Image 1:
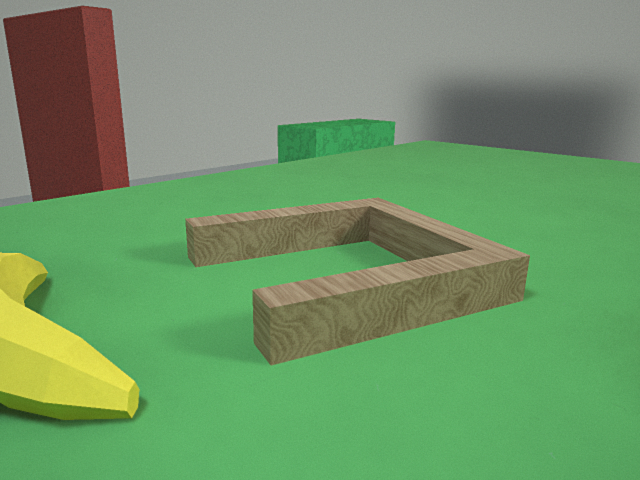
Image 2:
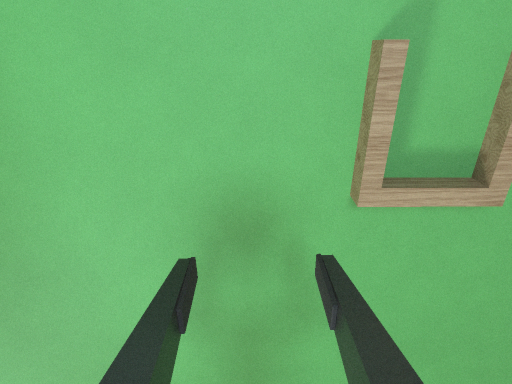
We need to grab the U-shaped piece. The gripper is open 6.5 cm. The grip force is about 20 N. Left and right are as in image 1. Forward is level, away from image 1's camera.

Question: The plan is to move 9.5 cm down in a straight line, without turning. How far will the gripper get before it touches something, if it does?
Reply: All the way
